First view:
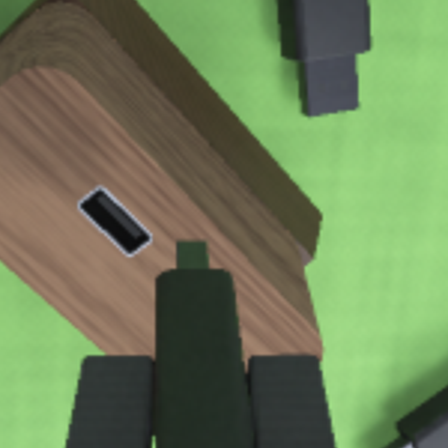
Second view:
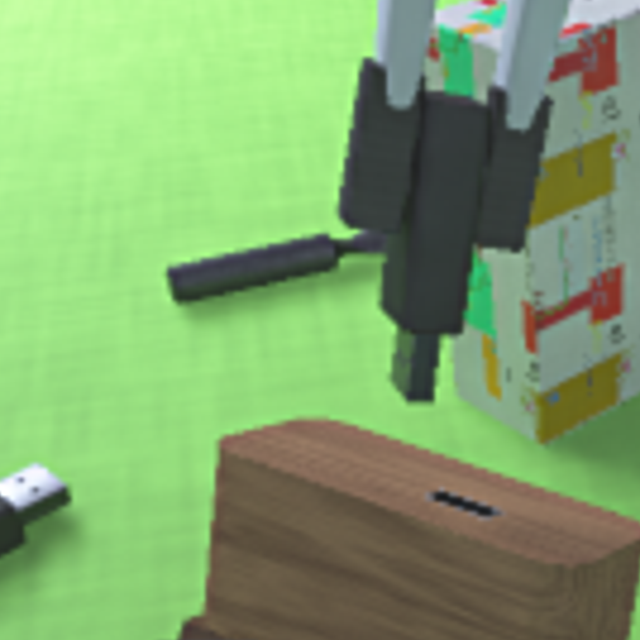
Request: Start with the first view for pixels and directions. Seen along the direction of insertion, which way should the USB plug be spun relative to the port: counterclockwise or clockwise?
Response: It should be spun counterclockwise.

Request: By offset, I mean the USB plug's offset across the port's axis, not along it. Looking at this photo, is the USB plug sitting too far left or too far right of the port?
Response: It's sitting too far right.

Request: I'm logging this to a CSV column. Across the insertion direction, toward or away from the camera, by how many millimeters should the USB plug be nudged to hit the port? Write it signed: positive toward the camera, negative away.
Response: -2.1

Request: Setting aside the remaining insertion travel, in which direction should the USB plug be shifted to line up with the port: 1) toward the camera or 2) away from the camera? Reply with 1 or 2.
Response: 2
